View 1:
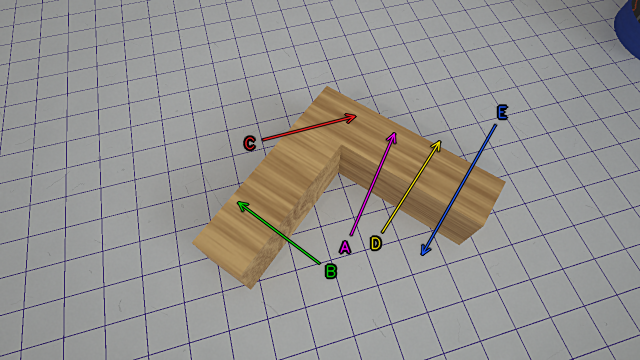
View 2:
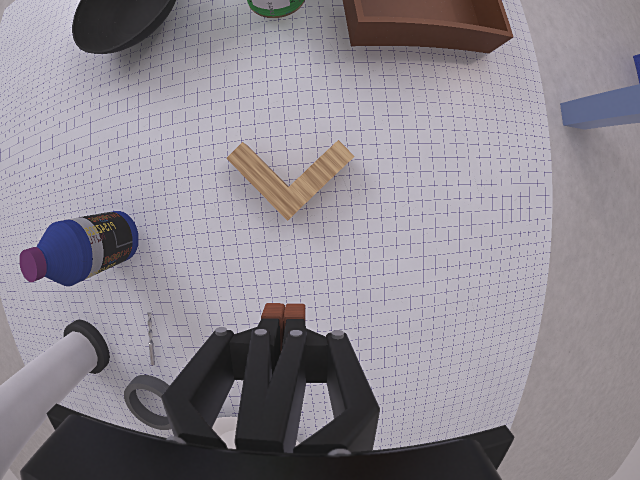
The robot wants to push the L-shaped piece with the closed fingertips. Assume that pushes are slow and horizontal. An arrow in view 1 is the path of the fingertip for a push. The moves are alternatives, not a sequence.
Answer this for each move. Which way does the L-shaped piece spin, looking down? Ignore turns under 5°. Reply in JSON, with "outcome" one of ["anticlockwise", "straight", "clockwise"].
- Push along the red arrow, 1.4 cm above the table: {"outcome": "clockwise"}
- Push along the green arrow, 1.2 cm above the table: {"outcome": "clockwise"}
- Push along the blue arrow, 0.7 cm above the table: {"outcome": "clockwise"}
